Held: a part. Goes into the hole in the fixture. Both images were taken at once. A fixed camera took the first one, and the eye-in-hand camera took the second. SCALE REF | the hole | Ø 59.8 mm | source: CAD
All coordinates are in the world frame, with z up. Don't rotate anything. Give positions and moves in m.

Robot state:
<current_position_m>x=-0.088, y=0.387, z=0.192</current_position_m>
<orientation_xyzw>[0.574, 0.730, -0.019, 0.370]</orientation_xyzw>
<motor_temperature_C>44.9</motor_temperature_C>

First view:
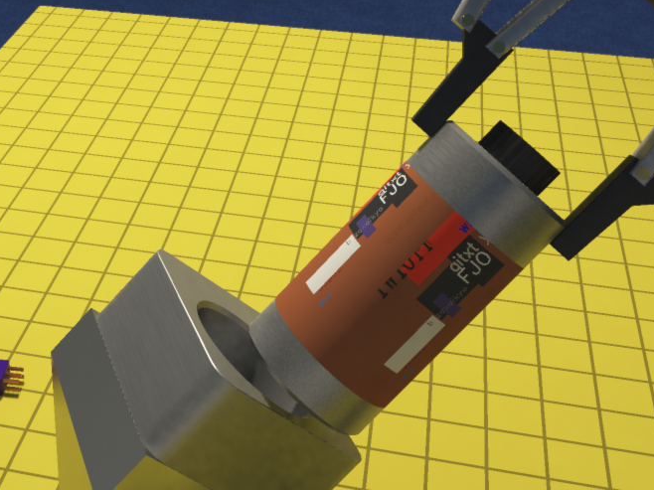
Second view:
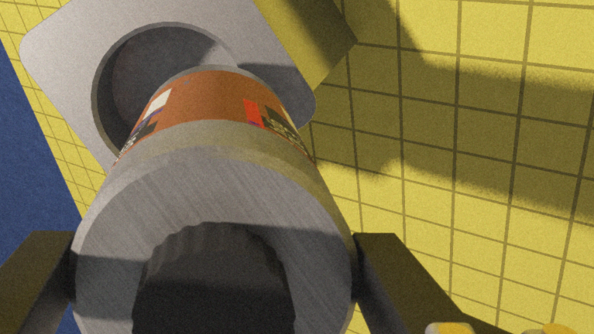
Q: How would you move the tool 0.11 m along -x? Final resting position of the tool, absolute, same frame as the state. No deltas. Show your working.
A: Now at x=-0.088, y=0.387, z=0.192
Move by x=-0.110, y=0.000, z=0.000
x: -0.088 - 0.110 = -0.198
y: 0.387 + 0.000 = 0.387
z: 0.192 + 0.000 = 0.192
=> x=-0.198, y=0.387, z=0.192
